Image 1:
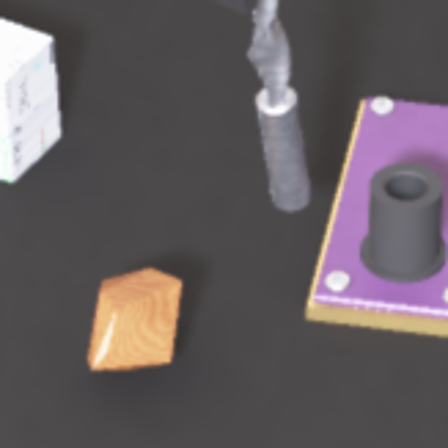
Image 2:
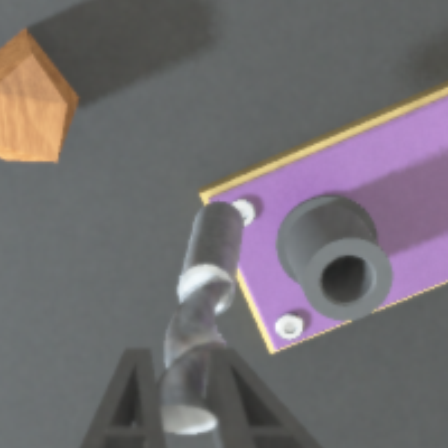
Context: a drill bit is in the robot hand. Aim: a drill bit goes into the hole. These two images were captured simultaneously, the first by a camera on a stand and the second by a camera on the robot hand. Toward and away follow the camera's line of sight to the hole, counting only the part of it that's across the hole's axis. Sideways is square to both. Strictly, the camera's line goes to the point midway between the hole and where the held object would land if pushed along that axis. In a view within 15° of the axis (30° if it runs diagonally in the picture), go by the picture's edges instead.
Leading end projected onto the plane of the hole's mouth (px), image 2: (215, 210)
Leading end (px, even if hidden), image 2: (219, 222)
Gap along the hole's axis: 0.75 cm

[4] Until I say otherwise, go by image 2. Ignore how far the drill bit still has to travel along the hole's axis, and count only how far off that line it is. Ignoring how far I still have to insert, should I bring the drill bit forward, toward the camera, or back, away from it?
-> I should bring it back.

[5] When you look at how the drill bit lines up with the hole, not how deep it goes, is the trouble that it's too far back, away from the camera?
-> No

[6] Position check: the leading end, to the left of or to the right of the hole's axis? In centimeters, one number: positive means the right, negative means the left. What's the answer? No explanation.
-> -1.86

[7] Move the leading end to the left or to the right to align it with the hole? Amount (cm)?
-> Right, 1.86 cm
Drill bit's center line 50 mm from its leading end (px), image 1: (270, 57)

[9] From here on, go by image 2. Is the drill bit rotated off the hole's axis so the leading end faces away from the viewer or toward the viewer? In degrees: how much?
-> Away, 5°

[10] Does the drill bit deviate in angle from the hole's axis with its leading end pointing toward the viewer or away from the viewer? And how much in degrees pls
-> Away, 5°
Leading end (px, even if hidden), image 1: (292, 199)
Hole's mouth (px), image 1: (406, 185)
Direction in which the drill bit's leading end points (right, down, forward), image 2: [0.18, -0.35, 0.92]
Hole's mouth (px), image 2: (348, 280)
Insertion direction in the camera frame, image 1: [-0.05, 0.76, 0.64]
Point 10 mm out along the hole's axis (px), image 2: (358, 298)

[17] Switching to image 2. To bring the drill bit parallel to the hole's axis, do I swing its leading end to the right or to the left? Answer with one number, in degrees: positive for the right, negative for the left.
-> -9
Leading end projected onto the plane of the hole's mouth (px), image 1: (292, 221)
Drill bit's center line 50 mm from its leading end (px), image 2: (199, 323)
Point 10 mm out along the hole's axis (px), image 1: (407, 155)

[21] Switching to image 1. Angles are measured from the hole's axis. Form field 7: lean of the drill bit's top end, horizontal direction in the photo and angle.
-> Left, 6°

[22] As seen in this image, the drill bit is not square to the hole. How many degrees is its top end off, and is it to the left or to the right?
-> 6 degrees, to the left
